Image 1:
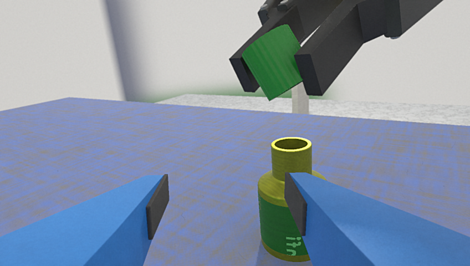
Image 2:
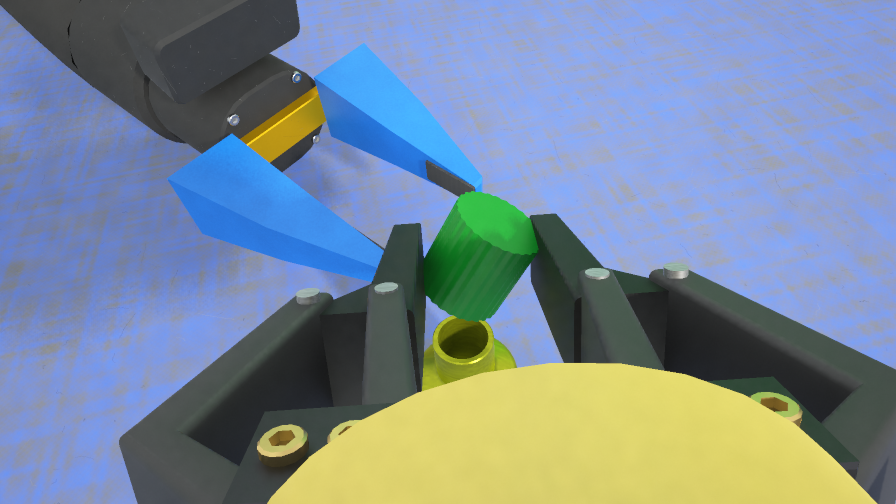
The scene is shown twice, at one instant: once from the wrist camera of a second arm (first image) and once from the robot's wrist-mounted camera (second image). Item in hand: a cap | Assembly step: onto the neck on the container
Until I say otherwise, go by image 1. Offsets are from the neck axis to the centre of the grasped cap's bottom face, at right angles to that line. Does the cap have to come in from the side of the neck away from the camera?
Yes
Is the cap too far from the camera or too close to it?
Too far from the camera, by 1.9 mm.
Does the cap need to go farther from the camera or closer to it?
Closer to the camera, by 1.9 mm.
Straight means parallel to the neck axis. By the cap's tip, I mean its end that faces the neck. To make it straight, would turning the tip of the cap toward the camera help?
No
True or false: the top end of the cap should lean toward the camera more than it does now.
True
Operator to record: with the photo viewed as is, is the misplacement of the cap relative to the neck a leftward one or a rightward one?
Rightward
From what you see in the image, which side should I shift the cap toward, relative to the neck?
The left
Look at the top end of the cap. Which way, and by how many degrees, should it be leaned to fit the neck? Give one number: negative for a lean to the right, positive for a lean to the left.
-29°
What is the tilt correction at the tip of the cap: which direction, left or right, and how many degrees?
Left, 29°
